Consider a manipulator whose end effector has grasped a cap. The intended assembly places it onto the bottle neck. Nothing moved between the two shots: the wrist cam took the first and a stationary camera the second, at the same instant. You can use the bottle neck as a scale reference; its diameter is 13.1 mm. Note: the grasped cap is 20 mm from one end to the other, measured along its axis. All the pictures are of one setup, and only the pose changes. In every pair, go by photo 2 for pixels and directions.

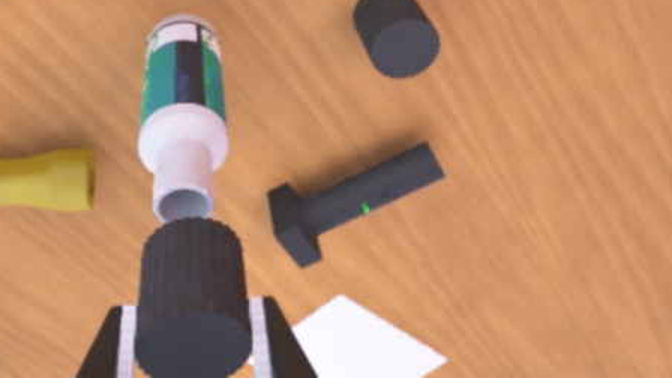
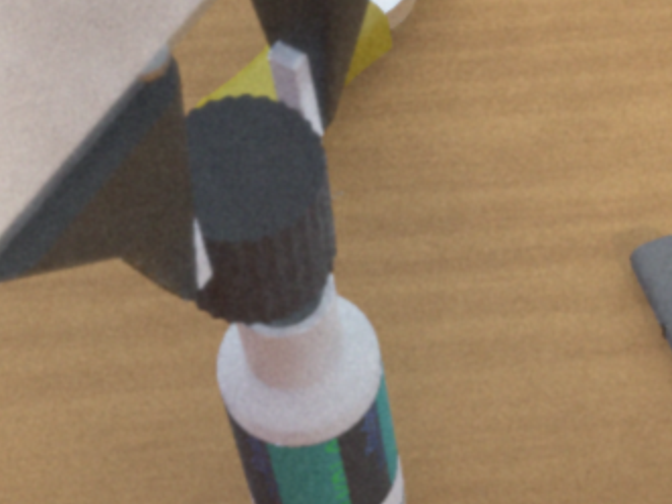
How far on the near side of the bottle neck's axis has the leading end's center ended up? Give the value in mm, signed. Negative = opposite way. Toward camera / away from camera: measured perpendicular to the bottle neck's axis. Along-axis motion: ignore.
0
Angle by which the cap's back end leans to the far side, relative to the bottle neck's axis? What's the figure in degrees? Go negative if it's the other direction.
-2.0
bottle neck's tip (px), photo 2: (281, 290)
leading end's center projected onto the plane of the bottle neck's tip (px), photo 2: (265, 295)
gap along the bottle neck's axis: 11 mm

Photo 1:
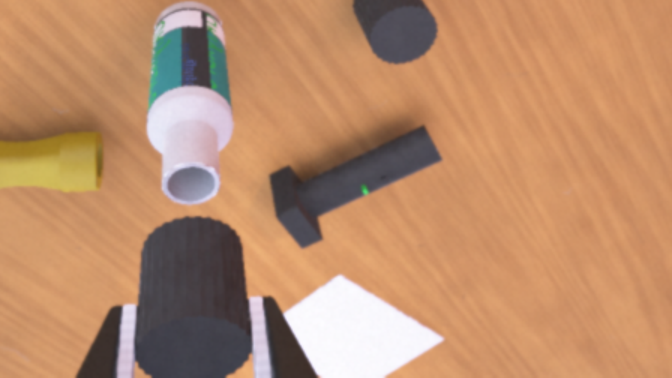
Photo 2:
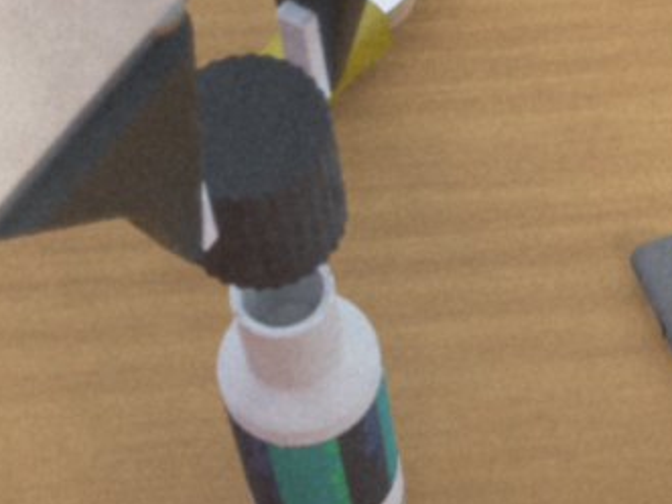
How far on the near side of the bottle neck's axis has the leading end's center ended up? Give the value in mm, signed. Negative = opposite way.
0
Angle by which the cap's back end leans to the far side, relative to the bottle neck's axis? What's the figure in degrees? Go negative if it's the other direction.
0.0
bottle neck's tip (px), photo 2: (281, 290)
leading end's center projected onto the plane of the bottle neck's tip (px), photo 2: (281, 290)
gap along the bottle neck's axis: 17 mm

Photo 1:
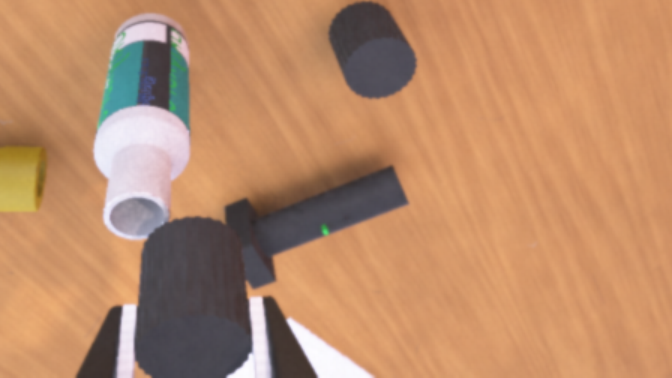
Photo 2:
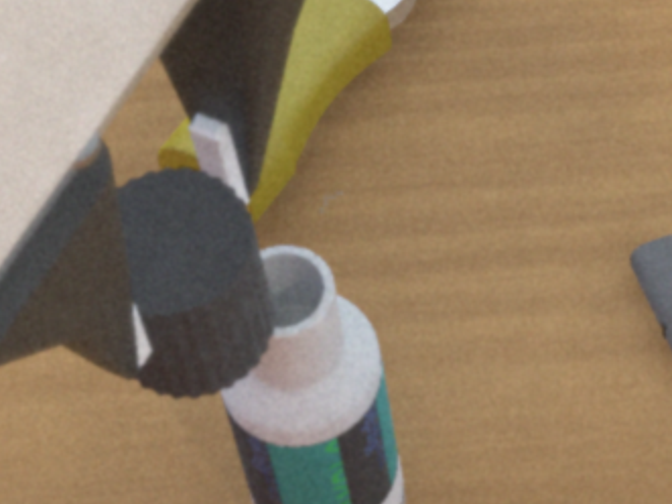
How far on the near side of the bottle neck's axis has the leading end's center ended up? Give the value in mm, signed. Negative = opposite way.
4
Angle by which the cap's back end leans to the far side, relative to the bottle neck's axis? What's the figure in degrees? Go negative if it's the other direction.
0.3
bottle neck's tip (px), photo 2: (281, 290)
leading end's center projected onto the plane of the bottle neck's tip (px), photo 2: (199, 342)
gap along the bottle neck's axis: 4 mm

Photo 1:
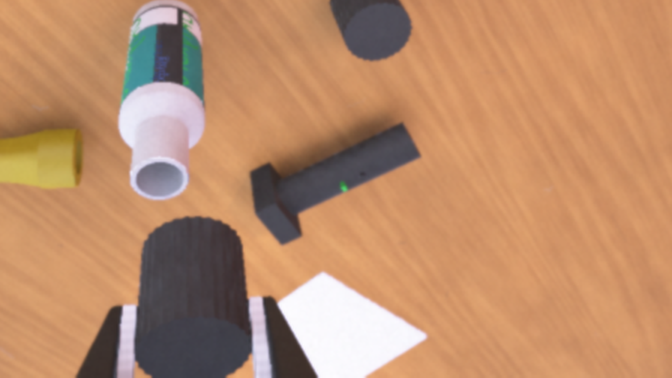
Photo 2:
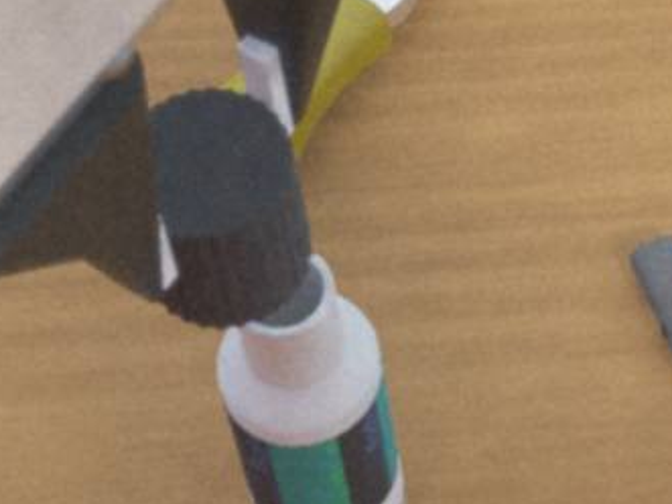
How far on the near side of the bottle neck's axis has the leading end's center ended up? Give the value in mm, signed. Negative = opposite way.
5
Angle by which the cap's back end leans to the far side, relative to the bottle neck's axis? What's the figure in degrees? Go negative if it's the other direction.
0.3
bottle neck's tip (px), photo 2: (281, 290)
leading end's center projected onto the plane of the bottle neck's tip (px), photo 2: (248, 333)
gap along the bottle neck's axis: 19 mm

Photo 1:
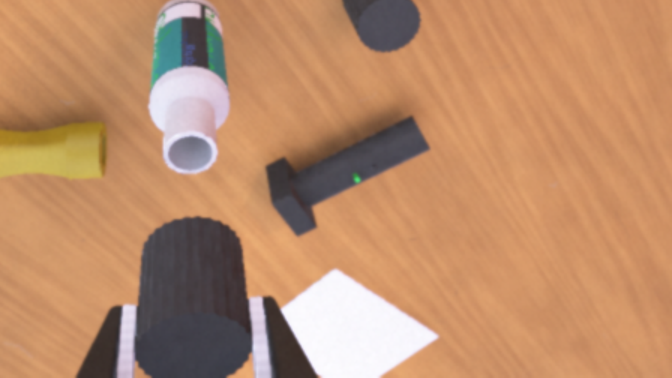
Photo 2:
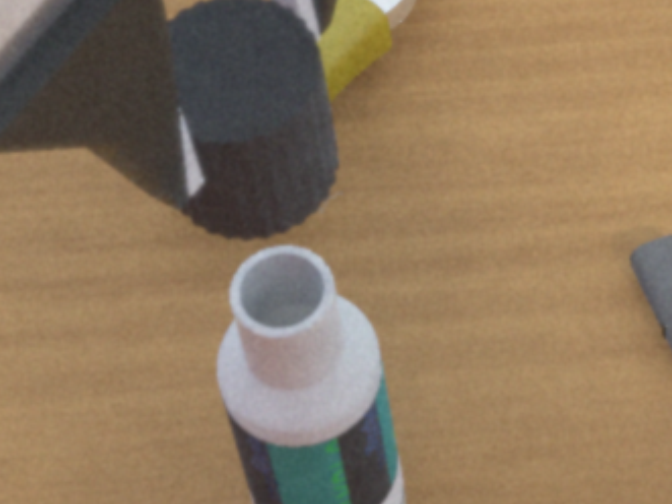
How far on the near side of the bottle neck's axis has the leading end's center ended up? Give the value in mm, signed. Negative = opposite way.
0
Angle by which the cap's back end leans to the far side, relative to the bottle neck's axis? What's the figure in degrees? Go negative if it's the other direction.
0.0
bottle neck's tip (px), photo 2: (281, 290)
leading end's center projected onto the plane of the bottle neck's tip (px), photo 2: (282, 291)
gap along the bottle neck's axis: 29 mm

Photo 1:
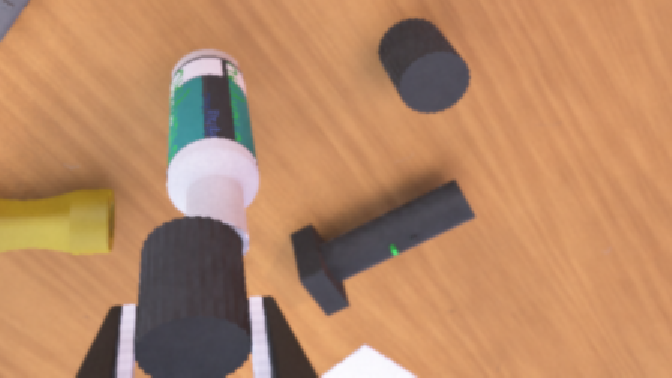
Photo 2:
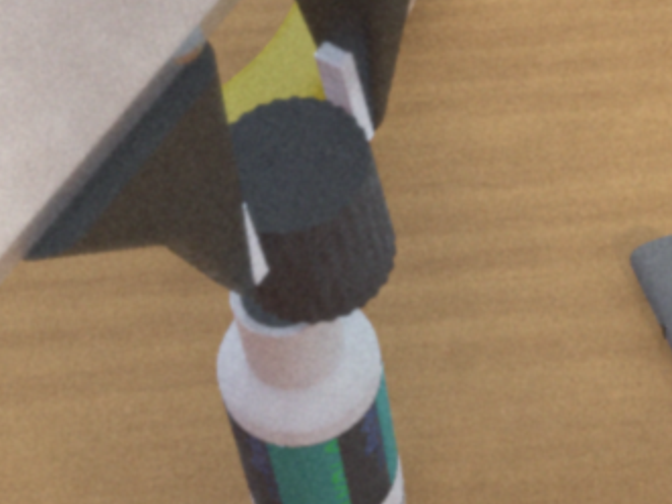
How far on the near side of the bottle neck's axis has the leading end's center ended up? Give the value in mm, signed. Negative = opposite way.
-2
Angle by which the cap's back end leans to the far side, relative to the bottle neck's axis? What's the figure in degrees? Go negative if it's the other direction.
3.5
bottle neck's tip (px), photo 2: (281, 290)
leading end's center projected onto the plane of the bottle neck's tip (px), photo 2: (320, 267)
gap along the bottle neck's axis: 3 mm
